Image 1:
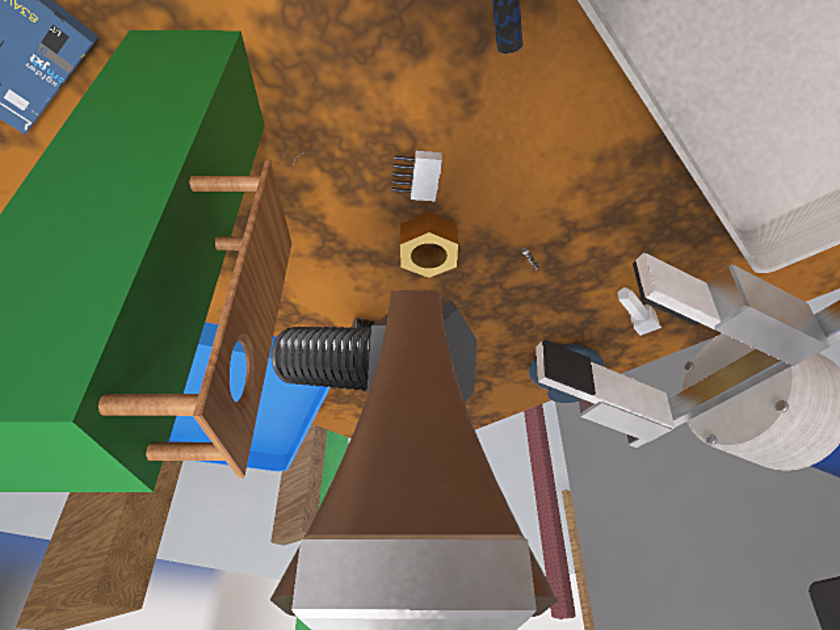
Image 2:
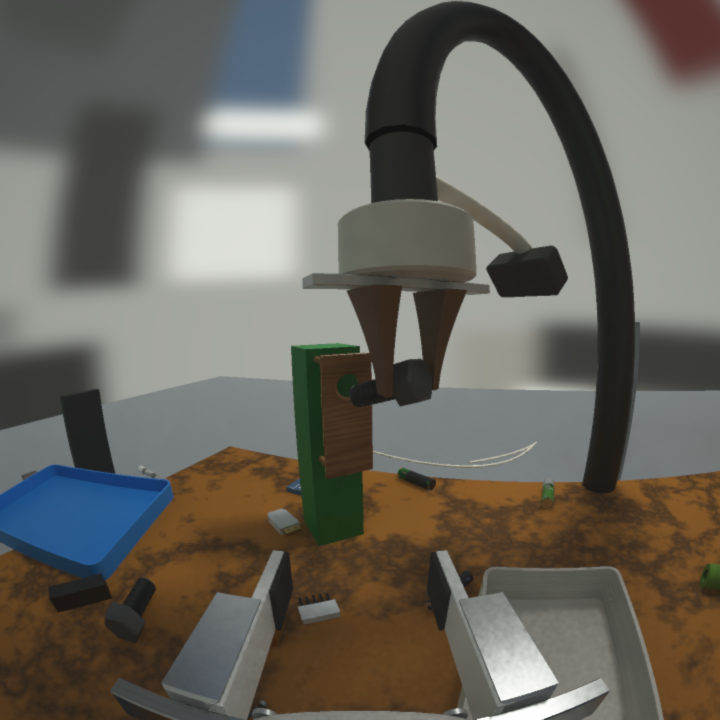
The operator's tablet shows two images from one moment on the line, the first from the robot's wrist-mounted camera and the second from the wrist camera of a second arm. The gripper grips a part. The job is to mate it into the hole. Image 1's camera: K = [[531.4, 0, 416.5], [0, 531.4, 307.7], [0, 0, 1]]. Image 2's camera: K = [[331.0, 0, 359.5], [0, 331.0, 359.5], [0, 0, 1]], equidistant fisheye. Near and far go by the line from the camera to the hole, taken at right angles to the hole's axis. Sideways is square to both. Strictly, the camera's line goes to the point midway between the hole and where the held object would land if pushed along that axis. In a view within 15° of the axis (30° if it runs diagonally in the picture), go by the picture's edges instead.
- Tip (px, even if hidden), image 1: [291, 354]
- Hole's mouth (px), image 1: [242, 371]
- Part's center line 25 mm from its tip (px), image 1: [363, 358]
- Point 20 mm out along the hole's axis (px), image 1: [316, 371]
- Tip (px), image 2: [356, 396]
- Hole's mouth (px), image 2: [348, 385]
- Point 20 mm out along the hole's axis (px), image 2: [361, 391]
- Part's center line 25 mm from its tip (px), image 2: [386, 388]
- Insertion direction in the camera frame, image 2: [-0.43, -0.10, 0.90]
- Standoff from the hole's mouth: 0.0124 m
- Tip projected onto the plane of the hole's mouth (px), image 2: [349, 392]
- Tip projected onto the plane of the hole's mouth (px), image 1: [246, 354]
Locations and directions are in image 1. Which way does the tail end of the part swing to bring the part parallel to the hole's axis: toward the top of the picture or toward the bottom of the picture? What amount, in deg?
2.5 degrees up
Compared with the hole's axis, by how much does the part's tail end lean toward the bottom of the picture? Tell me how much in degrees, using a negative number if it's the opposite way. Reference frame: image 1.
2.5
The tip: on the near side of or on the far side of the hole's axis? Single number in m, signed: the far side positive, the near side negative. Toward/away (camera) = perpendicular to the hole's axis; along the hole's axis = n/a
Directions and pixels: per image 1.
0.0023
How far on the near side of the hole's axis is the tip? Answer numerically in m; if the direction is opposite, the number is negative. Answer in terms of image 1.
-0.0023
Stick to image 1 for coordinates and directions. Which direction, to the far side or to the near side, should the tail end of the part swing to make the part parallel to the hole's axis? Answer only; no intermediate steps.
Far side
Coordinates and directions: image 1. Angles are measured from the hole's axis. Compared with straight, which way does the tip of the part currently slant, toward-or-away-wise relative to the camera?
Away from the camera
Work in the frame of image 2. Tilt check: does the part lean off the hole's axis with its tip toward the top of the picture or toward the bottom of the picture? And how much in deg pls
28.4 degrees down
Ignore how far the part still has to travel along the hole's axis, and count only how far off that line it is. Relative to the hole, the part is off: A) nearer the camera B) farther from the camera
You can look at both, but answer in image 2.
B
